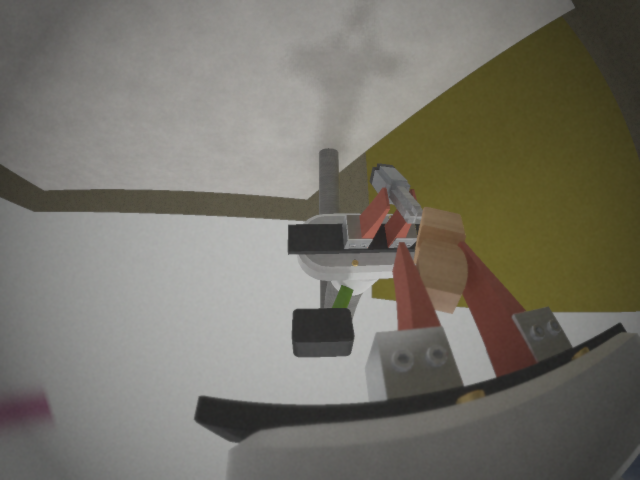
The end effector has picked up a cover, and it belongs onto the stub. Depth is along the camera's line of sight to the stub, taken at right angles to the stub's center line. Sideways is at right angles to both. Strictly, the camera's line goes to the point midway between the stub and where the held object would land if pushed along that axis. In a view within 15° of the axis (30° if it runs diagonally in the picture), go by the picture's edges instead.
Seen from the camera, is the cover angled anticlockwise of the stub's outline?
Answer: Yes

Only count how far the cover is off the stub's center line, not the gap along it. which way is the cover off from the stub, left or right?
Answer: right

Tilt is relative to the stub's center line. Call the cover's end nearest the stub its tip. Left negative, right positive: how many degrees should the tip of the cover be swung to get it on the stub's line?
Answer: -16°

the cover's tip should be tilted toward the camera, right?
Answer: yes
